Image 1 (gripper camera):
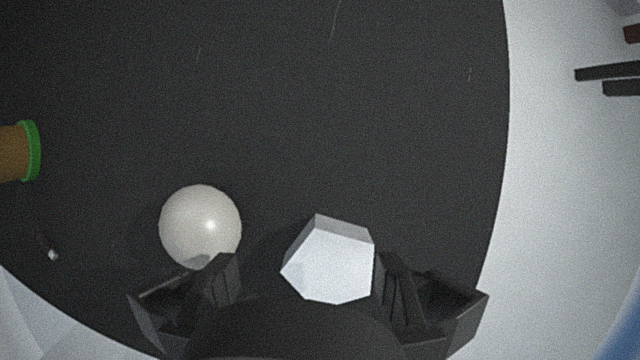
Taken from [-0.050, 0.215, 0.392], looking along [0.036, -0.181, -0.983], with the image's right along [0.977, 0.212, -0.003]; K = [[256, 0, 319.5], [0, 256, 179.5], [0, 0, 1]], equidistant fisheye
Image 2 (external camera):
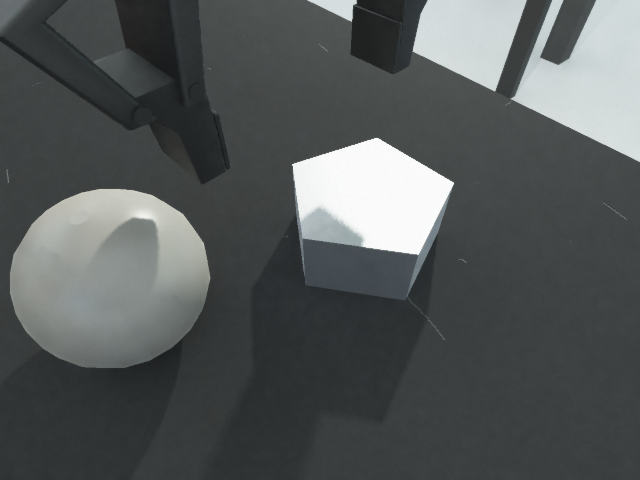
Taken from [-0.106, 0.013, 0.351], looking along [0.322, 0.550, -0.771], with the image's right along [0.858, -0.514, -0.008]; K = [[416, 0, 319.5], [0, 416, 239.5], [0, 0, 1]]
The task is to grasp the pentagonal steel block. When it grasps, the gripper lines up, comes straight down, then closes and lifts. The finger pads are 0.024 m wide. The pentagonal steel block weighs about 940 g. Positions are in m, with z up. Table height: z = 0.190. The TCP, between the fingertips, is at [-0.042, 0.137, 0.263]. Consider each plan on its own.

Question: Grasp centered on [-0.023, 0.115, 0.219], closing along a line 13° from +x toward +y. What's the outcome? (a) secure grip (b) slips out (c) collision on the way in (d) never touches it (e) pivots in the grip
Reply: a

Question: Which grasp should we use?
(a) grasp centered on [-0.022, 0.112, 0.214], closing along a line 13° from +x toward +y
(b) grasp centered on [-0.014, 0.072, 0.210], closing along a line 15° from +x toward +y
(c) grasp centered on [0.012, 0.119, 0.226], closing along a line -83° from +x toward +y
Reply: (a)

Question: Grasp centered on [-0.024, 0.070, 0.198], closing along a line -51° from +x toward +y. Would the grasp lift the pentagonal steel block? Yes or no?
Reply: No

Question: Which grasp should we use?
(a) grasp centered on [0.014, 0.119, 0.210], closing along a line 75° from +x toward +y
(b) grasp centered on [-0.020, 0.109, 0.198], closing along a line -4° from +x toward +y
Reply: (b)

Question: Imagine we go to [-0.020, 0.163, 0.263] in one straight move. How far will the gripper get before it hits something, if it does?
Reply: All the way

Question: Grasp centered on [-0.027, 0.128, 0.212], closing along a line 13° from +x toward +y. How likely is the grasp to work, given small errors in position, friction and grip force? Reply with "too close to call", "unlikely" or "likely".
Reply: too close to call

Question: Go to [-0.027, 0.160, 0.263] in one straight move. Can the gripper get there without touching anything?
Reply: Yes
